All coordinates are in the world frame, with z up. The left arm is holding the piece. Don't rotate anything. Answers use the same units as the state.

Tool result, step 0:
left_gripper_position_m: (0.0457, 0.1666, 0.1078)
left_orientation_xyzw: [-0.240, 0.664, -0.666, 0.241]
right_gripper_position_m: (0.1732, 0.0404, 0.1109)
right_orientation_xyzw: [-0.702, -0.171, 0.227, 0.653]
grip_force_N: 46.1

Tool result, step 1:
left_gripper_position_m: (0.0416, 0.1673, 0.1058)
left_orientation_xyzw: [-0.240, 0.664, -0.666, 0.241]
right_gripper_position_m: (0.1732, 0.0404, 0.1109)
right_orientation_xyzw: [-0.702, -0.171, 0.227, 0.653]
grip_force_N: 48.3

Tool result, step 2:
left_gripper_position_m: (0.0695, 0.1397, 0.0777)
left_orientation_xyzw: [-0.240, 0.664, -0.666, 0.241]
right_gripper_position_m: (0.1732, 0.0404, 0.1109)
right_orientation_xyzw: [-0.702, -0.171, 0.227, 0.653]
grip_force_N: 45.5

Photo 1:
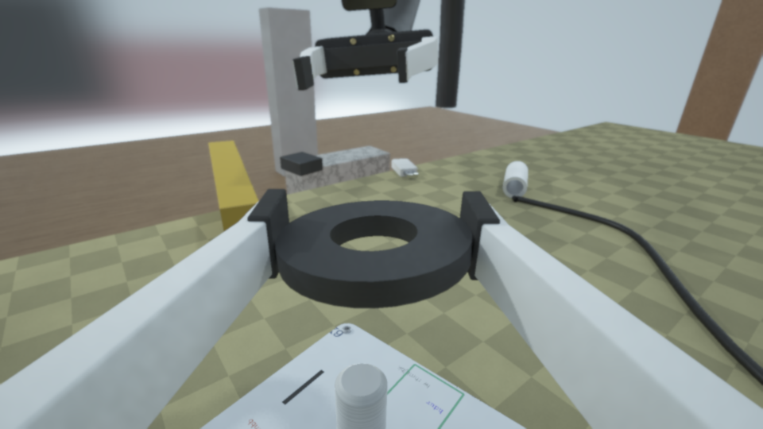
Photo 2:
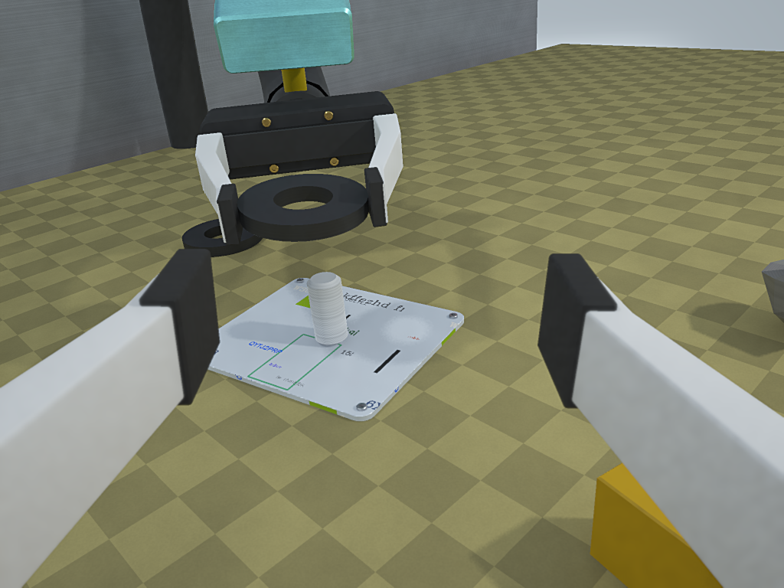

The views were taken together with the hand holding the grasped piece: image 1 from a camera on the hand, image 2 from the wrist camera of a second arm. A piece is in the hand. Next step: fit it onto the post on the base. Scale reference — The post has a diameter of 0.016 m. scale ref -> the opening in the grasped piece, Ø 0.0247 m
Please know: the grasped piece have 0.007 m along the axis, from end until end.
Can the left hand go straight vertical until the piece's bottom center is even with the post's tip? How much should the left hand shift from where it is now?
(0.0000, 0.0000, -0.0365)
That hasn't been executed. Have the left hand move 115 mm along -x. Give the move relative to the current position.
(-0.1150, 0.0000, 0.0000)
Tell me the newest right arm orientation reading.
[-0.702, -0.171, 0.227, 0.653]
